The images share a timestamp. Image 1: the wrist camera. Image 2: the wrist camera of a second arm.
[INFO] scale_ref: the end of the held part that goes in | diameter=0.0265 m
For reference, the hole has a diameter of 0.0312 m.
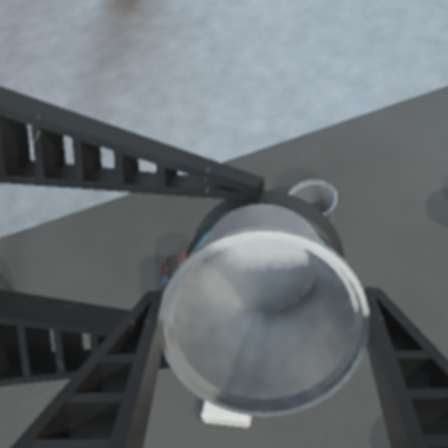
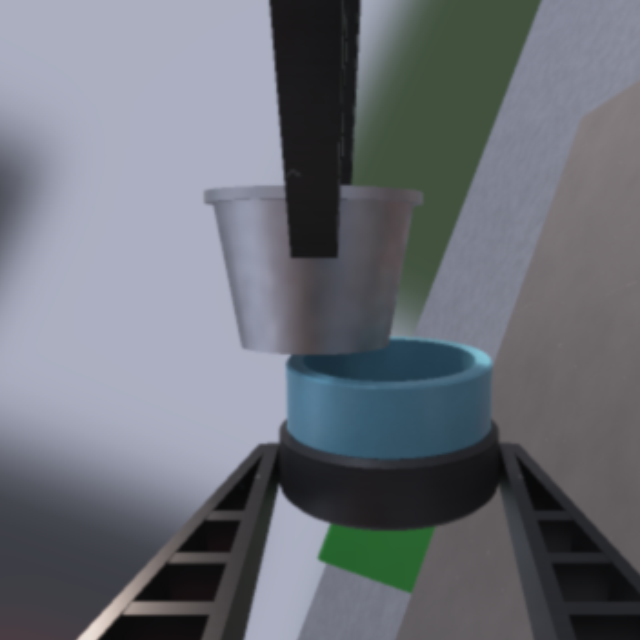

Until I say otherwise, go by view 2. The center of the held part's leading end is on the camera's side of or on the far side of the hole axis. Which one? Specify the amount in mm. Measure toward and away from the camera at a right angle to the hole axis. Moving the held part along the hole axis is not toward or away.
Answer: far side, 1.9 mm
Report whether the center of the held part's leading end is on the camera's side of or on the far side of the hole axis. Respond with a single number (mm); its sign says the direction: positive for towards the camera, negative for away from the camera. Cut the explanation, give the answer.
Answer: -1.9
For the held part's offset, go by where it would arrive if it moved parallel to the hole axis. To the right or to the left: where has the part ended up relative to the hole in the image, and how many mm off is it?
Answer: To the left, 13.3 mm
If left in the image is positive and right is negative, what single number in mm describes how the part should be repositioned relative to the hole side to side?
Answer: -13.3 mm
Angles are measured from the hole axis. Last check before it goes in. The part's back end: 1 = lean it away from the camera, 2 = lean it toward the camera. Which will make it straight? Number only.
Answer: 2
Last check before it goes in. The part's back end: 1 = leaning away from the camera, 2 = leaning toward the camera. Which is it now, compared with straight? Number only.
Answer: 1
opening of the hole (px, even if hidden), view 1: (258, 308)
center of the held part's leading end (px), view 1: (262, 260)
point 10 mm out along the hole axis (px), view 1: (253, 333)
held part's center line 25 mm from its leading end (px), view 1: (263, 321)
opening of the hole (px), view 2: (389, 358)
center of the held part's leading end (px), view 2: (315, 344)
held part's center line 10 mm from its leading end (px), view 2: (315, 289)
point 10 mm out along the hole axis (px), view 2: (389, 303)
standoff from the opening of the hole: 2.2 mm
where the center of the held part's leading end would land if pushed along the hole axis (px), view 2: (315, 356)
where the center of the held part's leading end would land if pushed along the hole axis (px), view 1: (263, 255)
